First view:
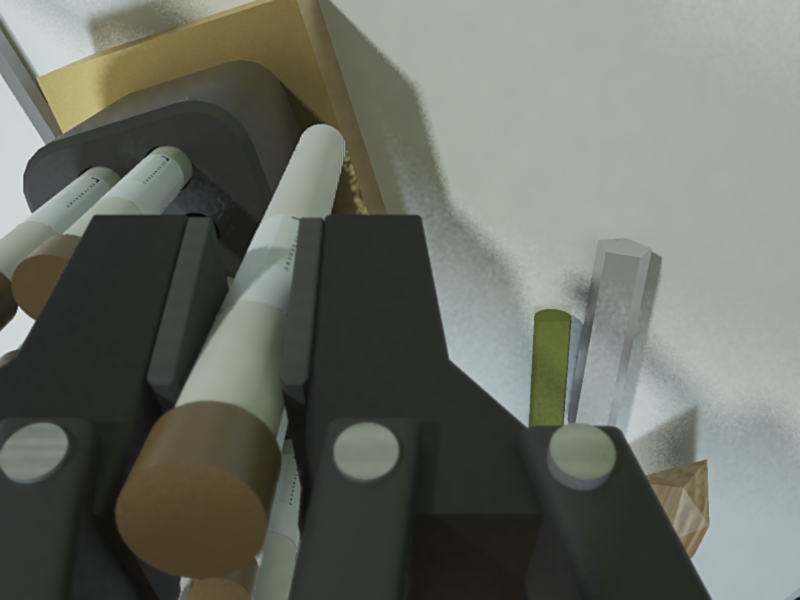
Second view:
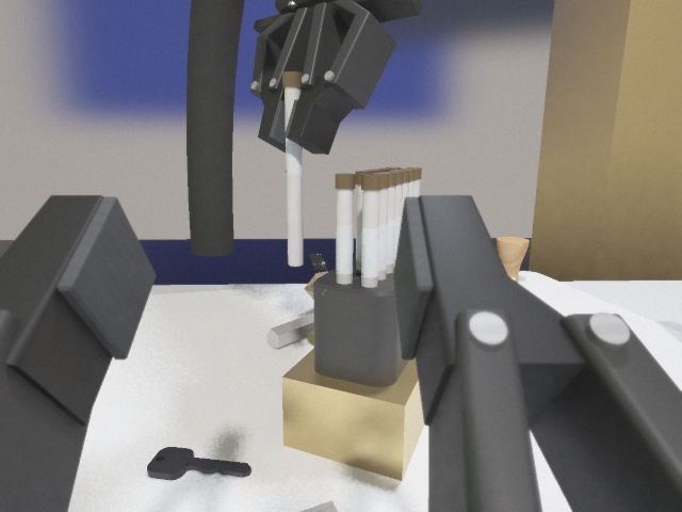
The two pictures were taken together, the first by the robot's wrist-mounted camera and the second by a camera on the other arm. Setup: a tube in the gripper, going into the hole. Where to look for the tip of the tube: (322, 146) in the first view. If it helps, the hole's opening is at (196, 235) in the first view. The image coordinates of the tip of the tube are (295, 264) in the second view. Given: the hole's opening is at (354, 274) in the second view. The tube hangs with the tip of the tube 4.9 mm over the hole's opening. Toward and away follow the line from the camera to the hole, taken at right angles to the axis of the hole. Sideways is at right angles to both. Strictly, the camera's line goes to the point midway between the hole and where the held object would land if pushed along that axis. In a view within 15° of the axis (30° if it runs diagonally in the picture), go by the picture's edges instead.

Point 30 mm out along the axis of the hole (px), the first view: (153, 301)
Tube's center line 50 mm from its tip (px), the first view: (286, 249)
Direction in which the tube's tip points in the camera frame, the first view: [0.00, -0.43, 0.90]
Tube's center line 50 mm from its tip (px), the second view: (294, 172)
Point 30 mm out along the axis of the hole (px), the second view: (354, 220)
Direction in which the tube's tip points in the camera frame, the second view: [0.00, 0.98, 0.21]
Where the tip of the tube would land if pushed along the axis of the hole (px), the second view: (296, 273)
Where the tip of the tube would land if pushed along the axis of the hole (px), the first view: (325, 139)

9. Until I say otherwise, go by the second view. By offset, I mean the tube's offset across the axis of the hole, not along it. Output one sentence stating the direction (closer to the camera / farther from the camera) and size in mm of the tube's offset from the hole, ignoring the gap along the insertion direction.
The tube is 3 mm farther from the camera.

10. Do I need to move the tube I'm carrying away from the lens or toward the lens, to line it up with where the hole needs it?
I need to move it toward the lens.
